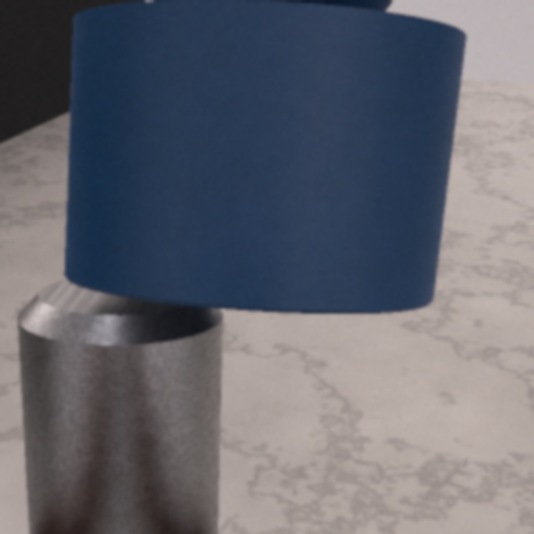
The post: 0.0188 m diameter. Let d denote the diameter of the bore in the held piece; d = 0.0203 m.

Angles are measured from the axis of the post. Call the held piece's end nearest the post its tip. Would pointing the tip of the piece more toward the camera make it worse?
Yes

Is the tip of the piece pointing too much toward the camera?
Yes

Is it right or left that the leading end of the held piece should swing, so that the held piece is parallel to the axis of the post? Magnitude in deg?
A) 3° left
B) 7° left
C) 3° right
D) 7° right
C

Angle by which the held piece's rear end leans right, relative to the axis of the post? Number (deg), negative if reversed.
3

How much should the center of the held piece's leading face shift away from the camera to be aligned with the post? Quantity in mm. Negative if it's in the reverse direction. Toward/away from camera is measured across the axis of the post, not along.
7.4

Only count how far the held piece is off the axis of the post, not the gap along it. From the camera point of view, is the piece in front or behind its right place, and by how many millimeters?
In front, 7.4 mm

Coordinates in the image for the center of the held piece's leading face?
(245, 287)

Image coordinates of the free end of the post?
(120, 292)

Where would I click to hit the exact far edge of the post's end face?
(124, 273)

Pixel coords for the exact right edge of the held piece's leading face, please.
(427, 298)

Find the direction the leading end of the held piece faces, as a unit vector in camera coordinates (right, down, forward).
[-0.06, 0.97, 0.25]

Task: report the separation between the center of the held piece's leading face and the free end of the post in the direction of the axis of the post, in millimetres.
2.4 mm

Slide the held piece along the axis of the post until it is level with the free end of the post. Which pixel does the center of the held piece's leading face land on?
(245, 315)

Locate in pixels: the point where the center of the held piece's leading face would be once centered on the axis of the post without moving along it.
(119, 266)

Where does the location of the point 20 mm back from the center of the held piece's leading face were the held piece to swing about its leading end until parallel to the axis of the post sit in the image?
(254, 29)

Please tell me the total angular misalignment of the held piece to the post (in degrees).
9°
